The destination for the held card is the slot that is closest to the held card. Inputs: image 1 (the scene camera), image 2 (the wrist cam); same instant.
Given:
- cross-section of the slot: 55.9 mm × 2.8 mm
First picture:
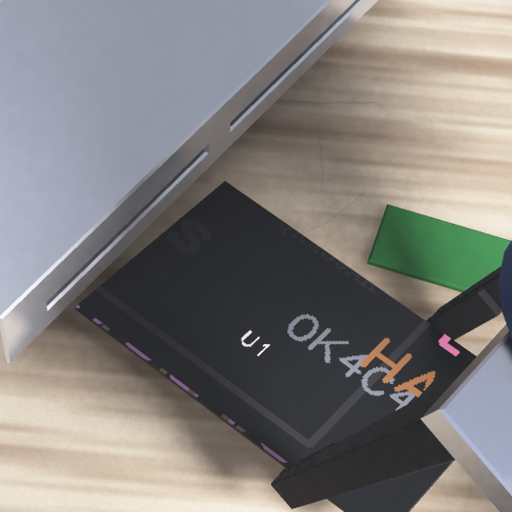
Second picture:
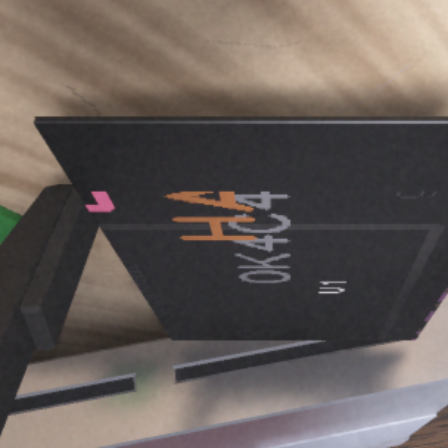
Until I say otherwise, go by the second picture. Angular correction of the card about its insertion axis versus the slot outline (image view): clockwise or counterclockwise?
counterclockwise
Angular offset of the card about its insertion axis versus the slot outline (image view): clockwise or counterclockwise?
clockwise
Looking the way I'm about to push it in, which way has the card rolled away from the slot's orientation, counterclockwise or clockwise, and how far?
Clockwise, 11°.
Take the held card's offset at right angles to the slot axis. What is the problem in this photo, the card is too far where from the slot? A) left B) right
A
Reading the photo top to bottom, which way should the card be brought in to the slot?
Toward the bottom
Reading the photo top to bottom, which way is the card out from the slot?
Toward the top
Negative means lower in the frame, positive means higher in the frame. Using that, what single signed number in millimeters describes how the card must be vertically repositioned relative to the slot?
-1 mm
